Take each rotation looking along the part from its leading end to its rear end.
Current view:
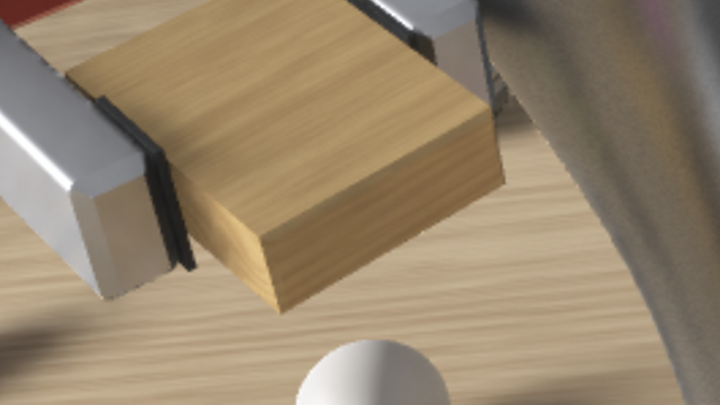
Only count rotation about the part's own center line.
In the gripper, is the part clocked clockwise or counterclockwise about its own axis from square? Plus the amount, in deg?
Counterclockwise, 2 degrees
